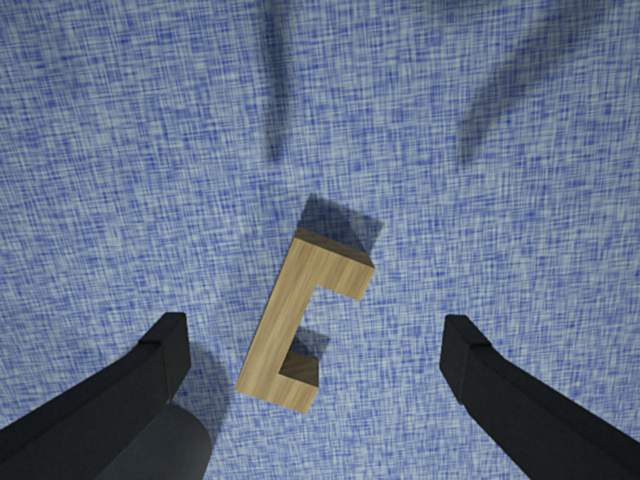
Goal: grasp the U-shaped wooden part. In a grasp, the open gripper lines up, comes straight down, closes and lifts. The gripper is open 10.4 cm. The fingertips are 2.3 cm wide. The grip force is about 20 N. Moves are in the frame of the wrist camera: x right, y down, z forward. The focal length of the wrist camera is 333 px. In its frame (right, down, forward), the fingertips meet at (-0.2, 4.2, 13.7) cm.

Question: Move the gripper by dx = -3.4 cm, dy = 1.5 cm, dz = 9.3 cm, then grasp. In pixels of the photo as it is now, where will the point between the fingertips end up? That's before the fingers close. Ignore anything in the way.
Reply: (268, 322)

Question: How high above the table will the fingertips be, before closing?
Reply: 1.7 cm

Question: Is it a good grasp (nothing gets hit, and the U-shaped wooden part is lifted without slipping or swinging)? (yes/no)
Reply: yes

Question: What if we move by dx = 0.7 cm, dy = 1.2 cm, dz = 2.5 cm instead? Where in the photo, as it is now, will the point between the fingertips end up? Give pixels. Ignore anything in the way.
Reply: (331, 351)

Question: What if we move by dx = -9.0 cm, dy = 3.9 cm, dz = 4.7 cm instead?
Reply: (154, 385)
